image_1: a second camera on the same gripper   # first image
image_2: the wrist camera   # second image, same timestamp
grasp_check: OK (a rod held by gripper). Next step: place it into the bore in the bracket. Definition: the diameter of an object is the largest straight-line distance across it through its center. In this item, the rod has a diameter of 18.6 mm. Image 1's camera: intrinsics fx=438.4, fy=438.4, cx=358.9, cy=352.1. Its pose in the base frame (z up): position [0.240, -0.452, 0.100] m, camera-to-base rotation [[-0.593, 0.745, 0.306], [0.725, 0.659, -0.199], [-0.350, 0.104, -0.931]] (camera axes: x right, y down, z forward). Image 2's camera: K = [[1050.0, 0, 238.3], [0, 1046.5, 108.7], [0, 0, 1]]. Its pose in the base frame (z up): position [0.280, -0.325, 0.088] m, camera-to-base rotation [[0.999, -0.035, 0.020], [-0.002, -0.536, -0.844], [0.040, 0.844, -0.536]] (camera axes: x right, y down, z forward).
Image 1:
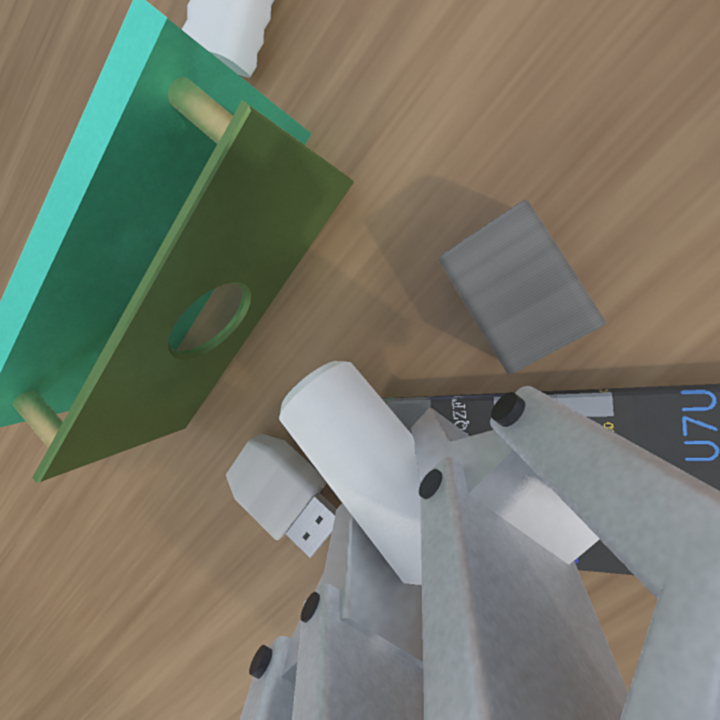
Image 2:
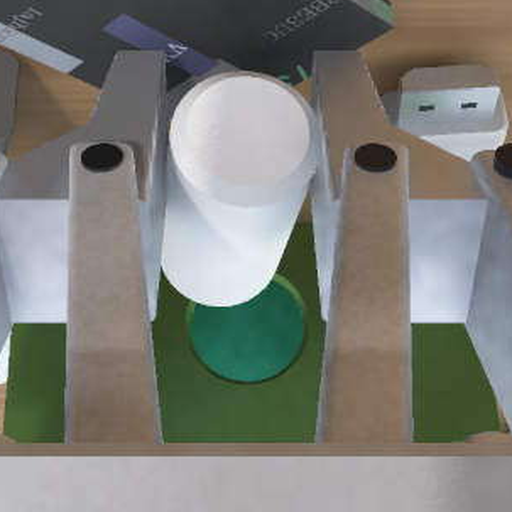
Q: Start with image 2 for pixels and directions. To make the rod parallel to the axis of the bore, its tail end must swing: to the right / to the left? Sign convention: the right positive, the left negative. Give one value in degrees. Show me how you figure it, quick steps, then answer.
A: Leading end at (217, 252)
30 mm back along its center line: (238, 170)
If it were straight, that would be at (214, 155)
The difference has a component of 24.0 px to the right
At about 7.7 px/mm, that's 24.0 / 7.7 = 3.1 mm
Its tail end leans asin(3.1 / 30) = 6° that way, so its leading end points to the left
Answer: -6
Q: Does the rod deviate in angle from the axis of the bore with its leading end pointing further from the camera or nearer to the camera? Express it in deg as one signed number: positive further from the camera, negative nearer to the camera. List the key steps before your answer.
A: Leading end at (217, 252)
30 mm back along its center line: (238, 170)
If it were straight, that would be at (214, 155)
The difference has a component of 14.5 px nearer to the camera
At about 6.69 px/mm, that's 14.5 / 6.69 = 2.2 mm
Its tail end leans asin(2.2 / 30) = 4° that way, so its leading end points further from the camera
Answer: 4
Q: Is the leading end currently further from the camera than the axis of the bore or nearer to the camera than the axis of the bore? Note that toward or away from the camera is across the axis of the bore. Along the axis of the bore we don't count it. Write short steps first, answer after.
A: Image 2: leading end at (217, 252), bore at (247, 323)
Image 1: leading end at (311, 385), bore at (212, 322)
Let g be the gap along the axis, d the offset away from image 2's camera, and s the offset to the right in image 2
s ≈ -4.6 mm
In image 2 it looks 10.7 mm out along the axis: 0.36 g + 0.93 d + 0.03 s = 10.7
In image 1 it looks 22.6 mm out along the axis: 0.89 g + 0.41 d + 0.21 s = 22.6
Solving: g = 25.7 mm, d = 1.7 mm
Answer: Further
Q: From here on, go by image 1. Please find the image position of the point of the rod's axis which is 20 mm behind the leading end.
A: (372, 462)
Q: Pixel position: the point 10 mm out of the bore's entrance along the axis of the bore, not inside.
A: (243, 352)
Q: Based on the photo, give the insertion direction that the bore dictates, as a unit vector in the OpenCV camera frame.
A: [-0.72, -0.66, 0.20]
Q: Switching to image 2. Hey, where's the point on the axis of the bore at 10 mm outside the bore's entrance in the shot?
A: (247, 301)
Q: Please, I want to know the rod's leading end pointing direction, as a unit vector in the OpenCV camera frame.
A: [-0.10, 0.47, 0.88]
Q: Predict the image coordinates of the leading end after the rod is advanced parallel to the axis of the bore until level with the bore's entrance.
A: (220, 313)
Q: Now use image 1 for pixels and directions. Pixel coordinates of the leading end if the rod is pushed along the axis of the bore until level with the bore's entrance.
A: (228, 305)
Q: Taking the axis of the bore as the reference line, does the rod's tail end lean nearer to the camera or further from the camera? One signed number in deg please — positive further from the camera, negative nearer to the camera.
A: -1
